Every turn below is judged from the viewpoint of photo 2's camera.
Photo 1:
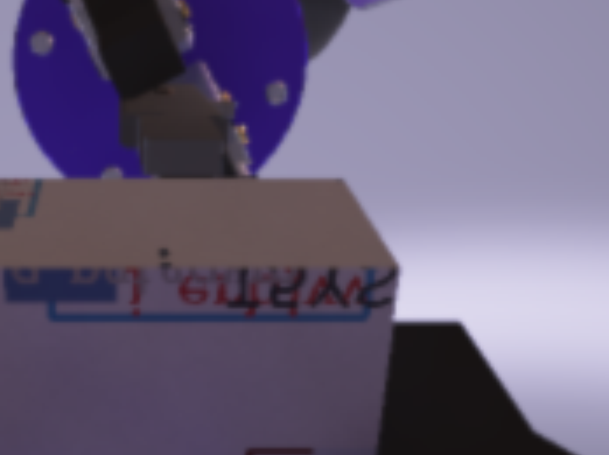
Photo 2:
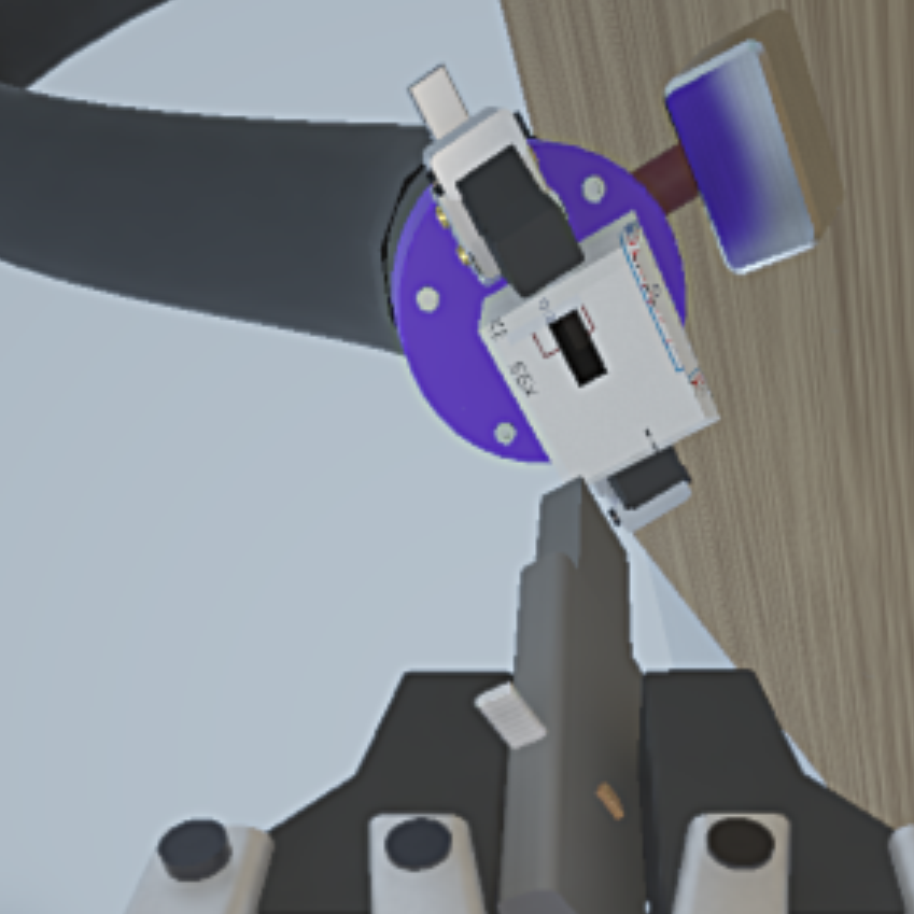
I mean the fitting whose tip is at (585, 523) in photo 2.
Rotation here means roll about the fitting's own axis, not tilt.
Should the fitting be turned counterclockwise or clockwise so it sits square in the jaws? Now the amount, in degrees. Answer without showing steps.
clockwise, 29°

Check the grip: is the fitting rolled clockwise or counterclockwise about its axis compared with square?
counterclockwise

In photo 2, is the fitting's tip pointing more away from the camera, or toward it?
away
